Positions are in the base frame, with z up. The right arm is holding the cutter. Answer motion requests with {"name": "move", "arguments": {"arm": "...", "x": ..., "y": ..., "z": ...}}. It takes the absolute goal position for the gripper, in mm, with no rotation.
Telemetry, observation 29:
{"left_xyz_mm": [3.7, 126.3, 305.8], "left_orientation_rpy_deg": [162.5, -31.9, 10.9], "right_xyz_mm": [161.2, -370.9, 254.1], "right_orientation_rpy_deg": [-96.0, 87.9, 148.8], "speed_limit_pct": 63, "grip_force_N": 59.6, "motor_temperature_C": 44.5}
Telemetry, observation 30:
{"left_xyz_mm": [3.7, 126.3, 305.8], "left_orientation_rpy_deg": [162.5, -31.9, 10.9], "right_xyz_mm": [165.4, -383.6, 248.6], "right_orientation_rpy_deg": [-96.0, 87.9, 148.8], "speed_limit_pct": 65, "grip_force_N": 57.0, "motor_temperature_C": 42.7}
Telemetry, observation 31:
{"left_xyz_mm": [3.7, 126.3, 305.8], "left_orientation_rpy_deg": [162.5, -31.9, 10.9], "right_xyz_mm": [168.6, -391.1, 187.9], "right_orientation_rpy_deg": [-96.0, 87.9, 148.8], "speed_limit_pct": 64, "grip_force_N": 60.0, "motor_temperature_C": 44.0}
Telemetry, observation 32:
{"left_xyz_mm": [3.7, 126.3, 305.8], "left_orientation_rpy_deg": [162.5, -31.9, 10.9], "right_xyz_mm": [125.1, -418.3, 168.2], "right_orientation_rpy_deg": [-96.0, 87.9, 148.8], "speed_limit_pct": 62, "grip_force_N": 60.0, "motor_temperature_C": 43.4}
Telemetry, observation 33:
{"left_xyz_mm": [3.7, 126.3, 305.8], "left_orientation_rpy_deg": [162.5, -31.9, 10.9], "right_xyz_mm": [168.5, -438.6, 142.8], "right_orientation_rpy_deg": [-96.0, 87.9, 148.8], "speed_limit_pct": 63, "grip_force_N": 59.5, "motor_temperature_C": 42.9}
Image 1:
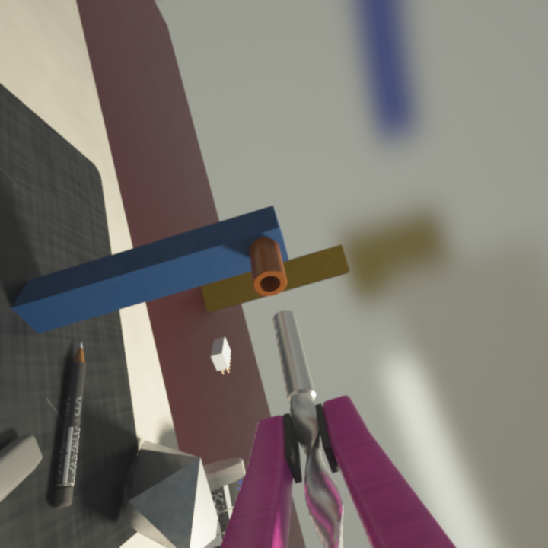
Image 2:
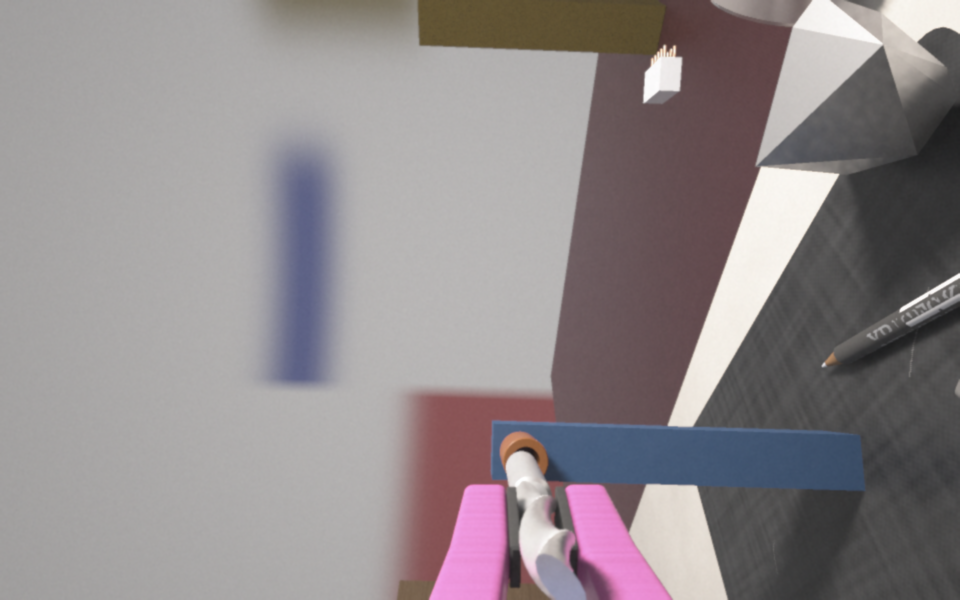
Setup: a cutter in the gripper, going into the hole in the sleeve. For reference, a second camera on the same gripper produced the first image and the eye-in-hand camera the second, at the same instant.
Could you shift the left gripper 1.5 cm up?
{"name": "move", "arguments": {"arm": "left", "x": 3.7, "y": 126.3, "z": 320.8}}
